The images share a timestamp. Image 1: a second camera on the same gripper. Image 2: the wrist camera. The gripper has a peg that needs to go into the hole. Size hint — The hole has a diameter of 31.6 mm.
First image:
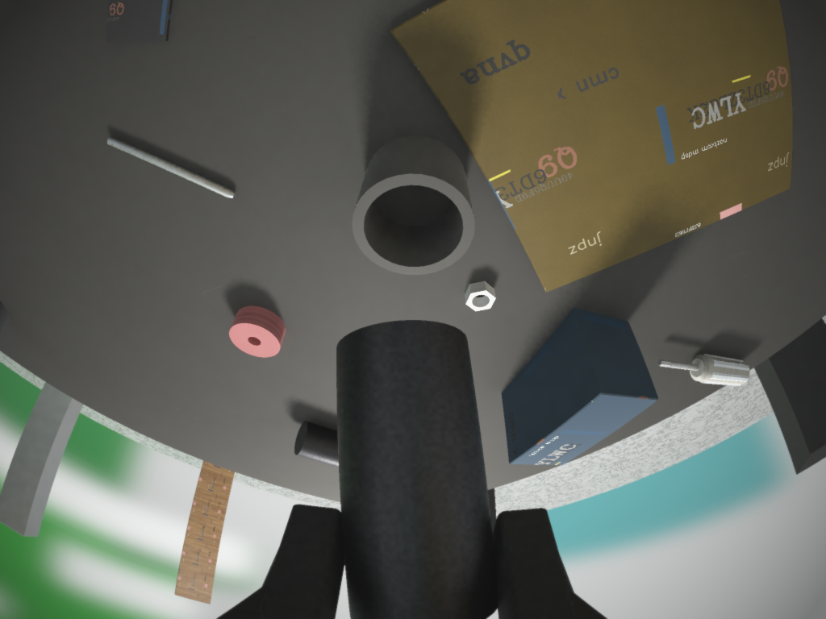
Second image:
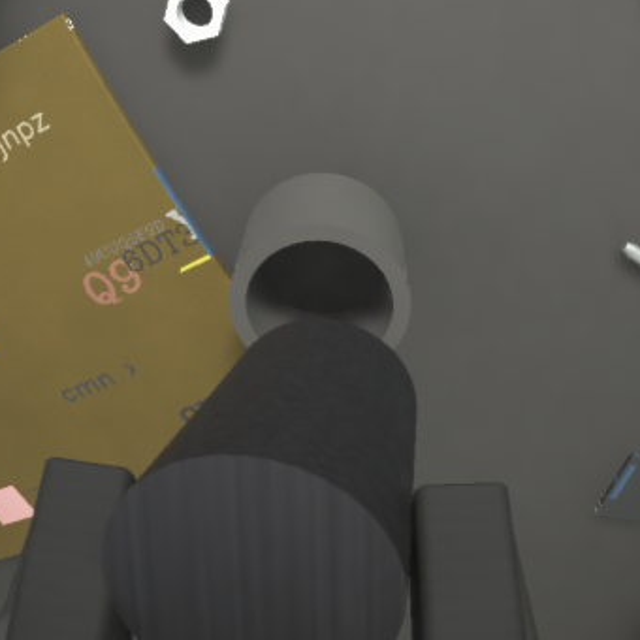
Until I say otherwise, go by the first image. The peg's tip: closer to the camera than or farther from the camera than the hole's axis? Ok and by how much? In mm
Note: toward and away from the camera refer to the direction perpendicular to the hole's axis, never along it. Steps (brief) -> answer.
The first image: tip at (402, 348), hole at (413, 229)
The second image: tip at (322, 405), hole at (319, 306)
Let g be the gap along the axis, d the offset away from the first image's camera, and s the offset to the right in the first image
s ≈ -1.3 mm
In the first image it looks 28.1 mm out along the axis: 0.57 g + 0.82 d + 0.01 s = 28.1
In the second image it looks 17.2 mm out along the axis: 0.47 g - 0.88 d - 0.02 s = 17.2
Solving: g = 43.8 mm, d = 3.9 mm
Final answer: 3.9 mm farther

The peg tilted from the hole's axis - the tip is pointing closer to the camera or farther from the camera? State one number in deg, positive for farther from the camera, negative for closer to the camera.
-15

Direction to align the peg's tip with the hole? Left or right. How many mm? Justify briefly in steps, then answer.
Tip at (402, 348), hole at (413, 229)
Gap along the axis ≈ 43.8 mm
Pushed straight in, it lands at (408, 239)
Its miss has a component of 4.1 px left
Scale that way ≈ 3.13 px/mm
Offset = 4.1 / 3.13 = 1.3 mm
Final answer: 1.3 mm right

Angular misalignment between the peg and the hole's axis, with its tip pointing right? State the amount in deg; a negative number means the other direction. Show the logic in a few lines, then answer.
Tip at (402, 348)
50 mm back along its center line: (420, 565)
If it were straight, that would be at (390, 571)
The difference has a component of 31.1 px right
At about 5.21 px/mm, that's 31.1 / 5.21 = 6.0 mm
Its rear end leans asin(6.0 / 50) = 7° that way, so its tip points left
Final answer: -7
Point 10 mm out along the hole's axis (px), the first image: (412, 248)
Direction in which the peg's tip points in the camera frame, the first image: [-0.08, -0.88, 0.46]
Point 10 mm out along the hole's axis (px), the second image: (318, 328)
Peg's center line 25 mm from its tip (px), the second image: (300, 461)
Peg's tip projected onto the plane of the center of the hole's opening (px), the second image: (327, 290)

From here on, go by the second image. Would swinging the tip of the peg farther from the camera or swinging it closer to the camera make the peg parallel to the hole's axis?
Closer

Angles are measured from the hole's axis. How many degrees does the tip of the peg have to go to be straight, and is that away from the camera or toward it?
15°, toward the camera

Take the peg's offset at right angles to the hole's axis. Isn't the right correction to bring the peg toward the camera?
No

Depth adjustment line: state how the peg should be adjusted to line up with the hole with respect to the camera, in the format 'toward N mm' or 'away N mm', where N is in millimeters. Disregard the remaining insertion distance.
away 4.1 mm
